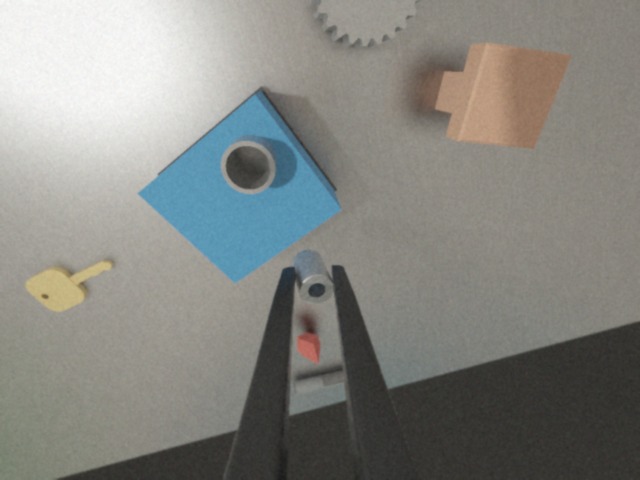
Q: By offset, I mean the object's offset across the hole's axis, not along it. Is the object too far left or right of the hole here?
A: right

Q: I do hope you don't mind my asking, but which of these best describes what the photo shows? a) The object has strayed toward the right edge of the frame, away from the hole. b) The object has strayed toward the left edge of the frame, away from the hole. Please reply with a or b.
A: a

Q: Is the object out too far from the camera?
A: Yes

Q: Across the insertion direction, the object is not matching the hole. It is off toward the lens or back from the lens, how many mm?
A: Back from the lens, 34.1 mm.

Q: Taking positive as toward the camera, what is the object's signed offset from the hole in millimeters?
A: -34.1 mm

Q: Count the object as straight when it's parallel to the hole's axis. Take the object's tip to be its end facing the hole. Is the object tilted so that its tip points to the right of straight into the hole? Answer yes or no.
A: no
